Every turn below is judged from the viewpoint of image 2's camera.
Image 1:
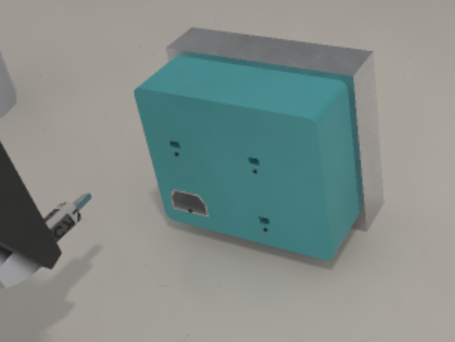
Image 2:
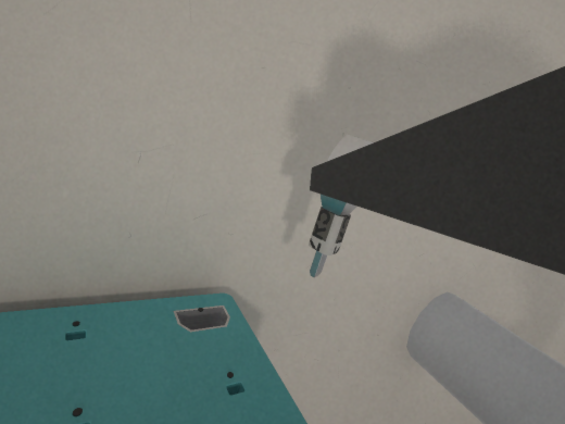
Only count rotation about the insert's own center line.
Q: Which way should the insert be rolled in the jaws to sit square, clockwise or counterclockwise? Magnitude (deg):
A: 21° clockwise
